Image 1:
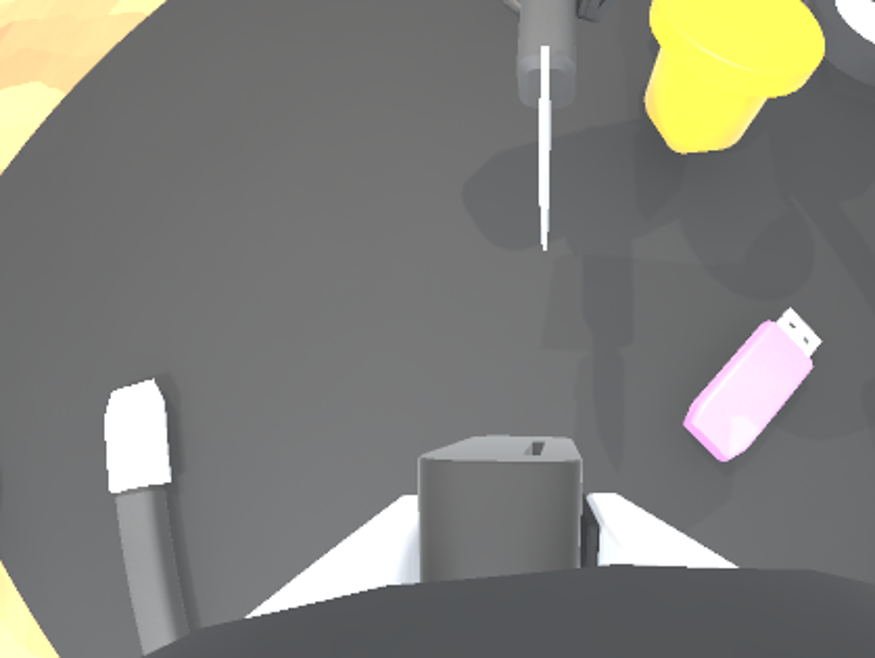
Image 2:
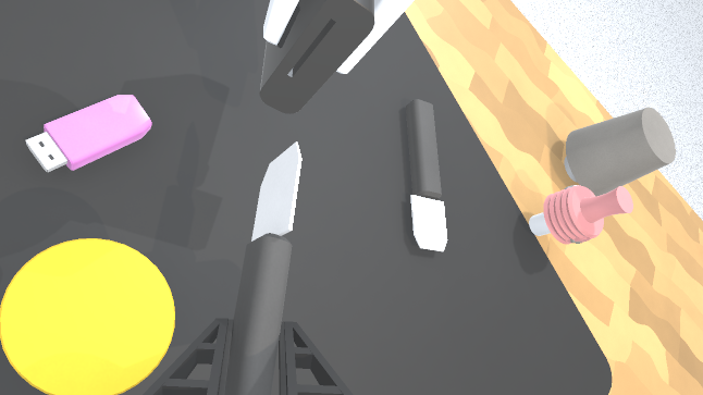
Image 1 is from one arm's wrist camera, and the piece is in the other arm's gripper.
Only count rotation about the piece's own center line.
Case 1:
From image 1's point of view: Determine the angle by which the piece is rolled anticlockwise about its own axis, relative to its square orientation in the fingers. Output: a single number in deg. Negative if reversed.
27
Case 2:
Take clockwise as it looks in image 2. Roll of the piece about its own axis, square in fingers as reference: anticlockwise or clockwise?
clockwise
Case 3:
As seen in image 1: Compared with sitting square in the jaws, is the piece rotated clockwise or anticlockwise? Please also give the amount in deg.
anticlockwise, 27°
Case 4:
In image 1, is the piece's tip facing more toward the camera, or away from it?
toward
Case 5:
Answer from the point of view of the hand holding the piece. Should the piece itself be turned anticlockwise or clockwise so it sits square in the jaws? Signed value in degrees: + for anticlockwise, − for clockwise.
27
